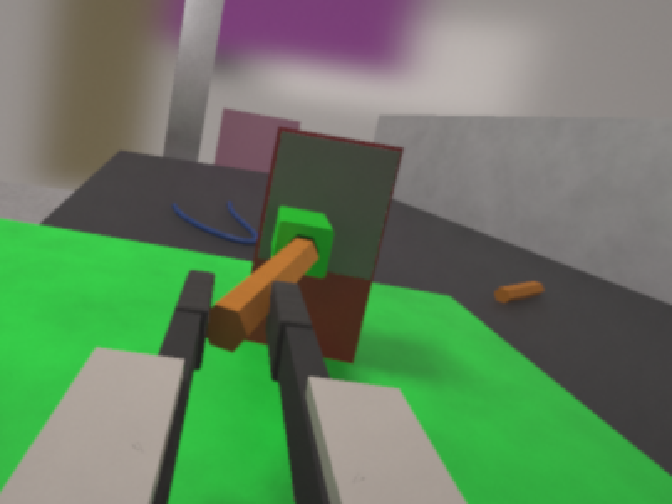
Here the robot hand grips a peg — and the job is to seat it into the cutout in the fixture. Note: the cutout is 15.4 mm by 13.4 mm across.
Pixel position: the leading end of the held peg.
[302, 253]
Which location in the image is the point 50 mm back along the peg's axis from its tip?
[264, 289]
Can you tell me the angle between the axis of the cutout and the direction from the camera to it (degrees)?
15 deg
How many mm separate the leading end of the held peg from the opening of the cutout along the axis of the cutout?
Hard to tell at this size: about 0 to 21 mm. A closer look would settle it.
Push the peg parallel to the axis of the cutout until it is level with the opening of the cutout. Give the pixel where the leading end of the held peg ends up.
[301, 251]
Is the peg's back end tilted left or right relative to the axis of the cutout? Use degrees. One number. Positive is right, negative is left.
-18
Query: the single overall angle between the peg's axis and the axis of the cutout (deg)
18 deg
